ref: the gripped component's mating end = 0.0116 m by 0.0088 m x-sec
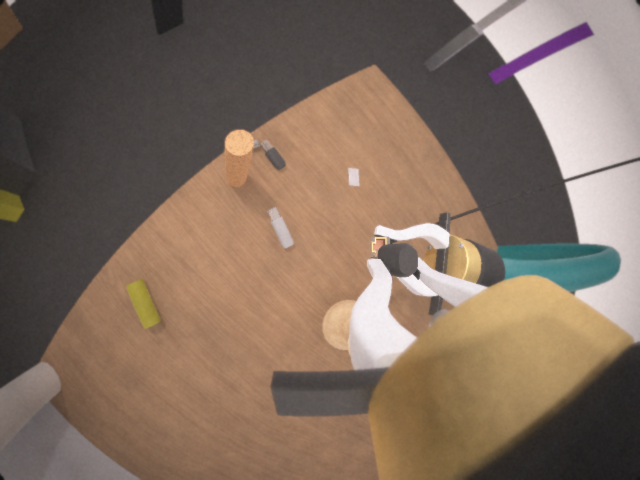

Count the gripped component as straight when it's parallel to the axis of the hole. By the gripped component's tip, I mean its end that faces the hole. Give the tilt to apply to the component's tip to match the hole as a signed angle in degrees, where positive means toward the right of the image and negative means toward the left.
+12°
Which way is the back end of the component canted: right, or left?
It's canted right.
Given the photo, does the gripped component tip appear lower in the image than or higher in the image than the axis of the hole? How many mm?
lower, 8 mm
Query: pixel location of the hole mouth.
(380, 246)
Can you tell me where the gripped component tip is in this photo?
(380, 257)
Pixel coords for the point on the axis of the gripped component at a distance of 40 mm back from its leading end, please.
(404, 260)
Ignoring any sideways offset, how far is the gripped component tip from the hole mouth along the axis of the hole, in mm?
Unclear when looking along the axis: about 8 to 27 mm. A side view would settle it.
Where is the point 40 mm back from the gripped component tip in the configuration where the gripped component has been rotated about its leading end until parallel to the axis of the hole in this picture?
(387, 258)
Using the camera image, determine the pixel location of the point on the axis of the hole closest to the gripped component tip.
(383, 245)
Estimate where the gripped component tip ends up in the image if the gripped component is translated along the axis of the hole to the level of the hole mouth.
(377, 257)
